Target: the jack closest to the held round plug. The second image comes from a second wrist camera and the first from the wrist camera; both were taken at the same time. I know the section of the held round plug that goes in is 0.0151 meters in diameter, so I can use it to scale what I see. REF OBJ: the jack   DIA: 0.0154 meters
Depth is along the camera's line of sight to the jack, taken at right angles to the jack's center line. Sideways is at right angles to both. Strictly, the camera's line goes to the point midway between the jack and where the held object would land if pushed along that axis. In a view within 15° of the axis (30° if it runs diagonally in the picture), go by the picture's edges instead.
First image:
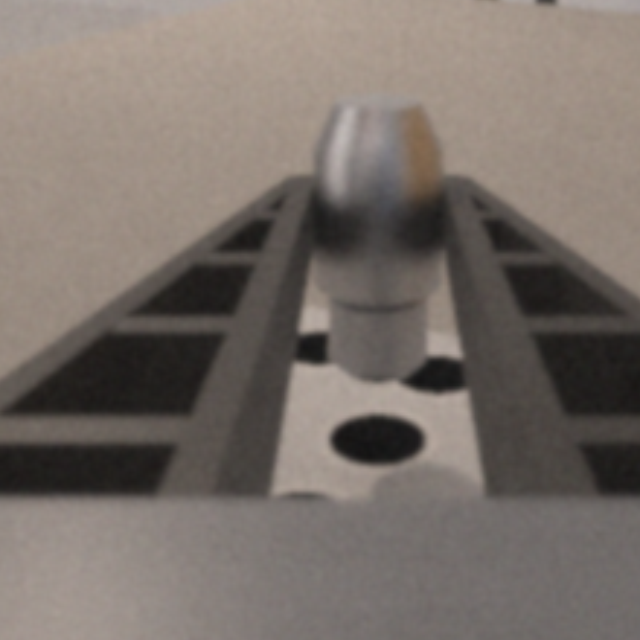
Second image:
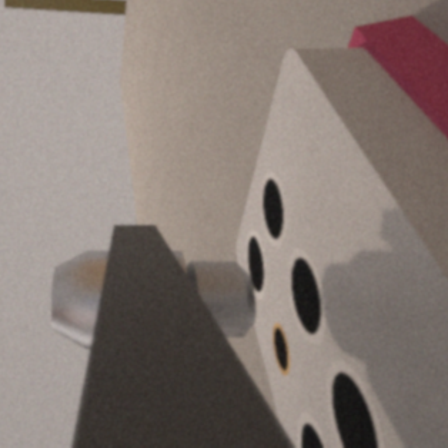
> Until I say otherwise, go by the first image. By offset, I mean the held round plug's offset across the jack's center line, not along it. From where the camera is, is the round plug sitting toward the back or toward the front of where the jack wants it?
front
